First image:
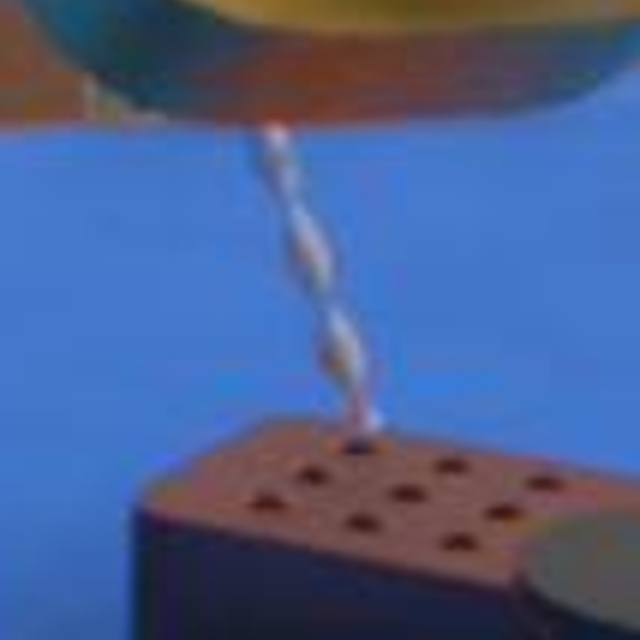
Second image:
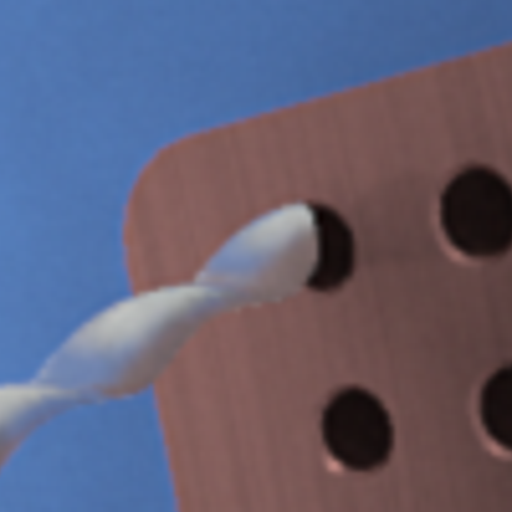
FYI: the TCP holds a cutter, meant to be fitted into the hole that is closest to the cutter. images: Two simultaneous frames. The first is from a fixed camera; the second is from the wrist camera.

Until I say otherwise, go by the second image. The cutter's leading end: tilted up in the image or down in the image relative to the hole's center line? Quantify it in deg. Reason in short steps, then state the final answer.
Leading end at [303, 239]
20 mm back along its center line: [108, 360]
If it were straight, that would be at [146, 285]
The difference has a component of 62.7 px down in the image
At about 15.43 px/mm, that's 62.7 / 15.43 = 4.1 mm
Its tail end leans asin(4.1 / 20) = 12° that way, so its leading end points up in the image
=> Up, 12 degrees
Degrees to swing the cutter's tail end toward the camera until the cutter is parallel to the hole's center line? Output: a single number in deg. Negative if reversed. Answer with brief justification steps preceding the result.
If it were straight, the cutter would be seen about 32° from end-on
It's seen about 50° from end-on
Its tail end leans 50 - 32 = 18° away from the camera, so its leading end points toward the camera
=> 18
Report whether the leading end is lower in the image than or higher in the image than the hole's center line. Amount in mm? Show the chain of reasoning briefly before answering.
Leading end at [303, 239], hole at [314, 250]
Gap along the axis ≈ 2.0 mm
Pushed straight in, it lands at [316, 235]
Its miss has a component of 13.2 px up in the image
Scale that way ≈ 13.65 px/mm
Offset = 13.2 / 13.65 = 1.0 mm
=> Higher, 1.0 mm
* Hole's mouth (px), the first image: [358, 447]
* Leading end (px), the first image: [365, 431]
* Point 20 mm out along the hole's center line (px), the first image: [363, 307]
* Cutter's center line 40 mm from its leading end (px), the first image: [274, 171]
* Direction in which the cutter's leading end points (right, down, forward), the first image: [0.34, 0.89, 0.30]
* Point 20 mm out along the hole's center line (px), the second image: [162, 296]
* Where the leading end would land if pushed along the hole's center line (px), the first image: [364, 445]
